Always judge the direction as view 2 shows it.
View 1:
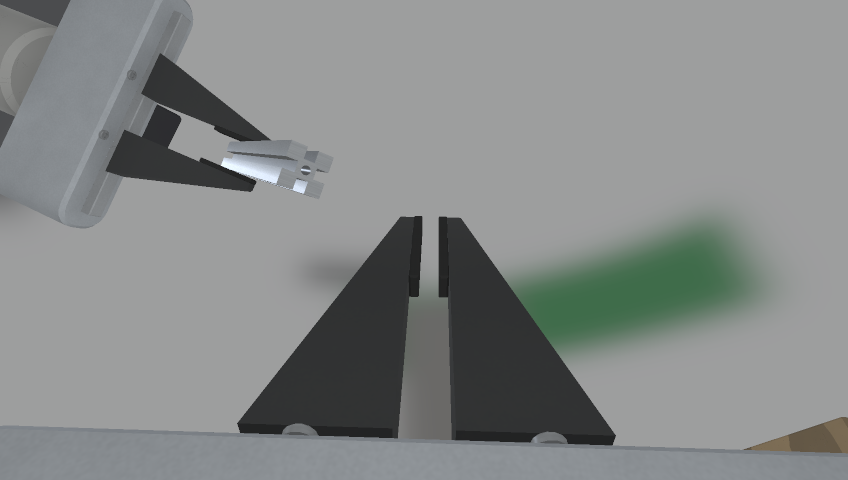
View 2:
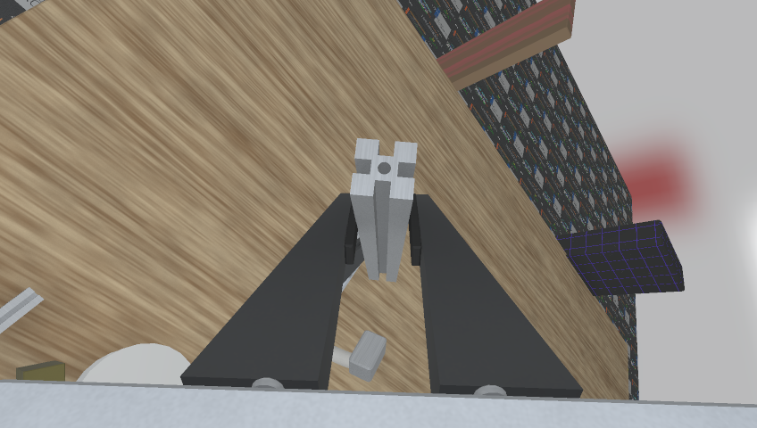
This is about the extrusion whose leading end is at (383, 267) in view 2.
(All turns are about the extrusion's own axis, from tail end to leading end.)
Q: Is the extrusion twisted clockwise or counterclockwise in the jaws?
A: Clockwise
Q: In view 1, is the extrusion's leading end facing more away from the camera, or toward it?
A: Toward
